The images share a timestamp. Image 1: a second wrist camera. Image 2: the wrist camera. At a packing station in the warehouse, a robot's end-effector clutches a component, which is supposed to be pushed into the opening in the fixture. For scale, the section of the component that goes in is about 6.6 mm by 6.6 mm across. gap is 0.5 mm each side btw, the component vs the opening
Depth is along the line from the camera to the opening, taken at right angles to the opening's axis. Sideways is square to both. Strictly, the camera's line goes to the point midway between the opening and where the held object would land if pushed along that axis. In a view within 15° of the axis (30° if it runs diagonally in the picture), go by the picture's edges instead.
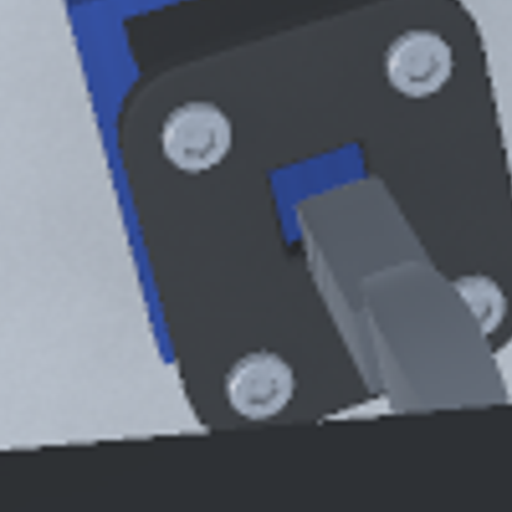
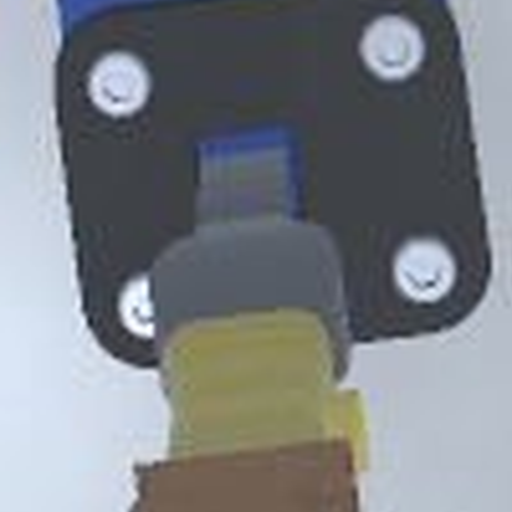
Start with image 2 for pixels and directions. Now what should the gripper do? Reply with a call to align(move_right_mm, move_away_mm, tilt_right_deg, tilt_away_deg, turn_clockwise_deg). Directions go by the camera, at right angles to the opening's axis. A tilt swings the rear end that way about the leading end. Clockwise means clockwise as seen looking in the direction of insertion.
align(0.0, 0.2, 0, 0, 0)
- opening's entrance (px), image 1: (327, 201)
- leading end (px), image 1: (337, 213)
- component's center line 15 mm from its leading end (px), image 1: (391, 308)
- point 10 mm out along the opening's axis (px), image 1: (360, 261)
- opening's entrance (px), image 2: (247, 181)
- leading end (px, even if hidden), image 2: (247, 186)
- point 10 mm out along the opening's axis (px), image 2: (248, 219)
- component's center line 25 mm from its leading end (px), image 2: (249, 293)
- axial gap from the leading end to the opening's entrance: 2 mm
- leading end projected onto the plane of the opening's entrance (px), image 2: (247, 178)
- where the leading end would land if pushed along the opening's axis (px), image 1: (330, 200)
